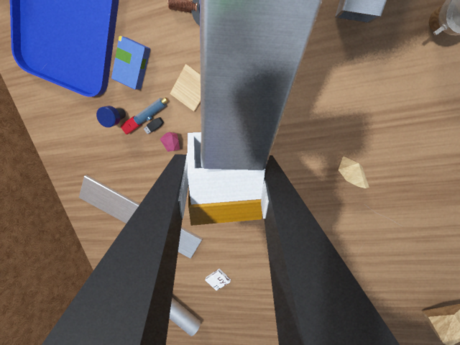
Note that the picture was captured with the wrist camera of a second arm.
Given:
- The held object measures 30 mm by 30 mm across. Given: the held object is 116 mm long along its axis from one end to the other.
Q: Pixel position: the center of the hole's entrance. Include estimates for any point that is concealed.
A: (222, 149)

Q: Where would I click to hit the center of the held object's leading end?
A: (232, 145)

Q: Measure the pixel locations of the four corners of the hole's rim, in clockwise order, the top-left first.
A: (193, 135), (246, 132), (257, 164), (194, 168)

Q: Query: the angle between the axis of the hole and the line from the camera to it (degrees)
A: 56.1

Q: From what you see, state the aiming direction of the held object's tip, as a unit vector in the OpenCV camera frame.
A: [-0.09, 0.58, 0.81]

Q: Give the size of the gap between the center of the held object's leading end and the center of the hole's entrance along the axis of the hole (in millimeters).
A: 7.2

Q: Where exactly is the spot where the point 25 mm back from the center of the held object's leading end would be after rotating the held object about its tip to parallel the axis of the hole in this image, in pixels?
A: (233, 96)

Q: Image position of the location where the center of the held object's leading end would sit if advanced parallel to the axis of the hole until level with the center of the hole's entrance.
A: (232, 157)

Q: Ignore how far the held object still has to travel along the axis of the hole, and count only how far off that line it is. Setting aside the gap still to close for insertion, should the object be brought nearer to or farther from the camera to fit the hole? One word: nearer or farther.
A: farther

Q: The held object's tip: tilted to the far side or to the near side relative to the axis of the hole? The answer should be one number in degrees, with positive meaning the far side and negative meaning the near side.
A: 14.8

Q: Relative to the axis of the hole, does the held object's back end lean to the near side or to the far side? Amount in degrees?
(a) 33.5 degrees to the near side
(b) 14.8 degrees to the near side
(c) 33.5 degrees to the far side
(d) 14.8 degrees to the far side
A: b

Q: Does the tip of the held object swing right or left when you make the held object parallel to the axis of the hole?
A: Right

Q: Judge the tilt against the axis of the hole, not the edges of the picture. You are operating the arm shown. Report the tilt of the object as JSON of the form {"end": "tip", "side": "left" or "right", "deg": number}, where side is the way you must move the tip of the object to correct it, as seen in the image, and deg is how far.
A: {"end": "tip", "side": "right", "deg": 4.2}

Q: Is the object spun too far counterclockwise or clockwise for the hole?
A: Clockwise

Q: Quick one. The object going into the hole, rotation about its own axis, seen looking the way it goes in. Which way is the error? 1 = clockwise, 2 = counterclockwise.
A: 1
